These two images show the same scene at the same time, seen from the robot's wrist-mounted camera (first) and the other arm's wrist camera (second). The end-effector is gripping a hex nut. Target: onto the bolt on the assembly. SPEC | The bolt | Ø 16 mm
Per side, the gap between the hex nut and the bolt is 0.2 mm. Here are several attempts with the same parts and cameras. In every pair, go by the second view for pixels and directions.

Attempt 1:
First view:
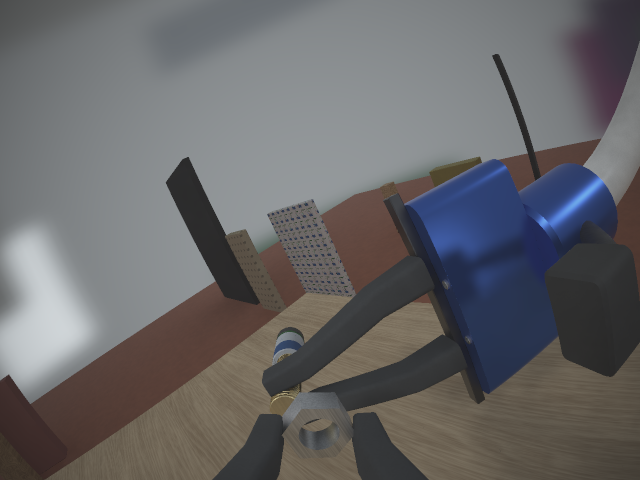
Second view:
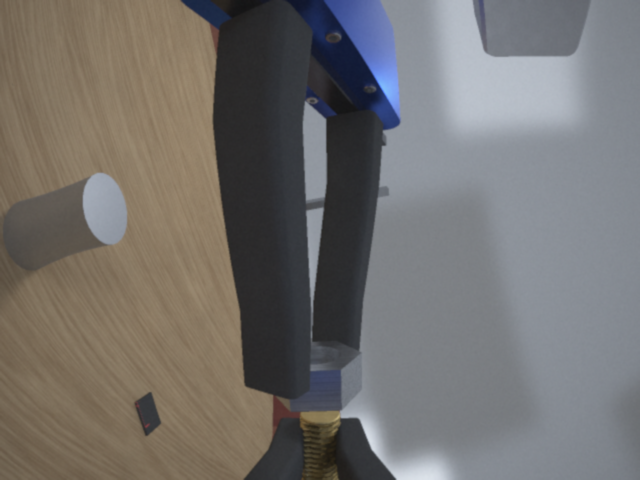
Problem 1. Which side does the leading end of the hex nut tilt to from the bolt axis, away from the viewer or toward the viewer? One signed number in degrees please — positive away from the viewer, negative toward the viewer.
2

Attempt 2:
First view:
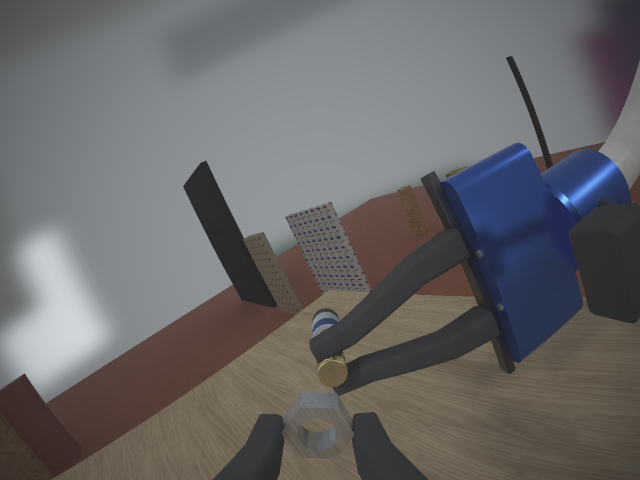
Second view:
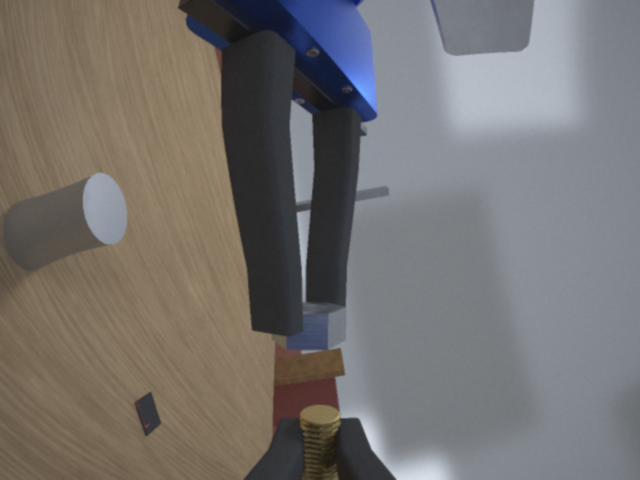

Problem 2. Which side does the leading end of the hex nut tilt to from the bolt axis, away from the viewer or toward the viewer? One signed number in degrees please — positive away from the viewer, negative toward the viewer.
0

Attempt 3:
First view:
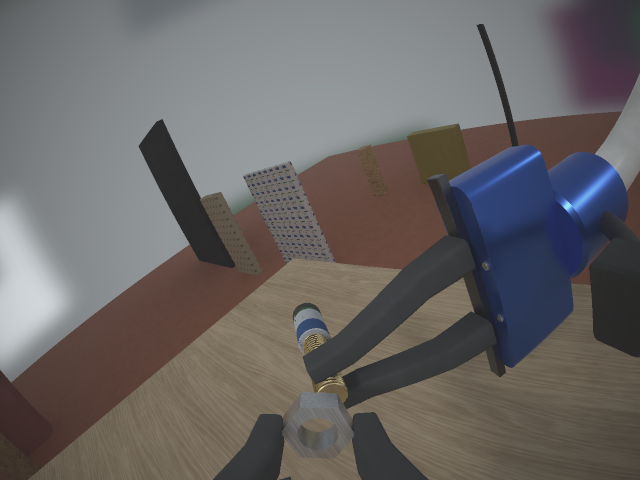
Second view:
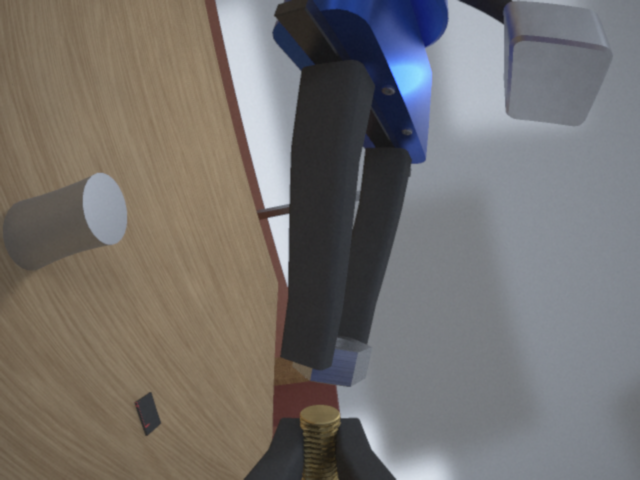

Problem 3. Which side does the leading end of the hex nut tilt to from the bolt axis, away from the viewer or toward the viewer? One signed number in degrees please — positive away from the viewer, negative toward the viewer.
-4
